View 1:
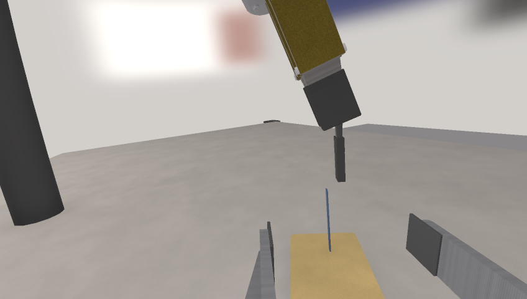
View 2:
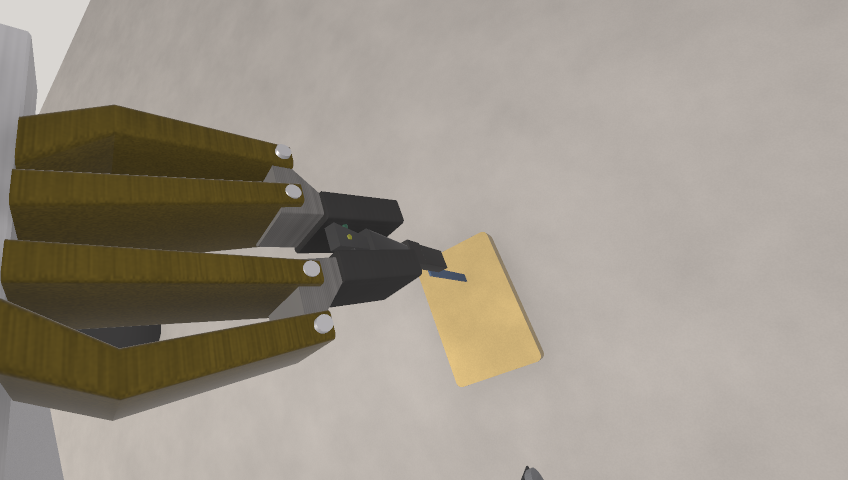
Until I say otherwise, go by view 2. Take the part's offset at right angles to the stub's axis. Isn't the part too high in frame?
Yes
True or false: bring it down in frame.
True
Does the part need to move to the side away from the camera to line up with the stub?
Yes
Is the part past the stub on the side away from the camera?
No
